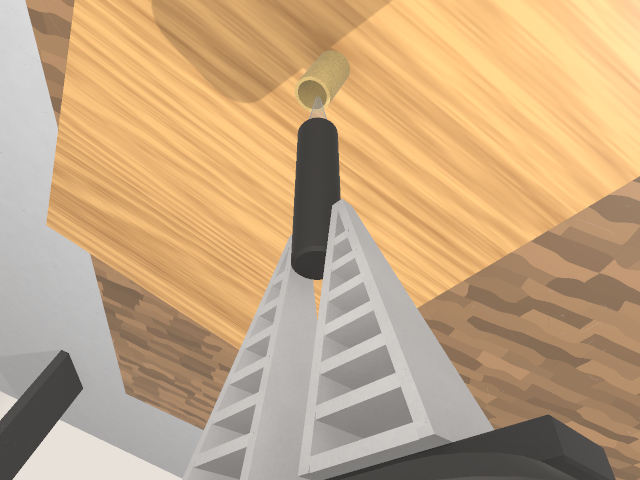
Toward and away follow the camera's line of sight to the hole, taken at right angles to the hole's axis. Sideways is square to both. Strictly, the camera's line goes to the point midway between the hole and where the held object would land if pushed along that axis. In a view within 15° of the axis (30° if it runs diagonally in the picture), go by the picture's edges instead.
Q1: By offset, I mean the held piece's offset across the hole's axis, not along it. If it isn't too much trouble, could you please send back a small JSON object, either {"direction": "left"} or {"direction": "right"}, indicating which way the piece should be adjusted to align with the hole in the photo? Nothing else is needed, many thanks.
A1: {"direction": "left"}
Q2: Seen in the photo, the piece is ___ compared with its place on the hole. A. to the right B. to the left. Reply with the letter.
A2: A
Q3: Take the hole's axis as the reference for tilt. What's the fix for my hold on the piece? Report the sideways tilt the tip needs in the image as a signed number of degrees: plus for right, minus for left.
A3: 18°
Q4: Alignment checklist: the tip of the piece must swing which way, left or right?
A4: right
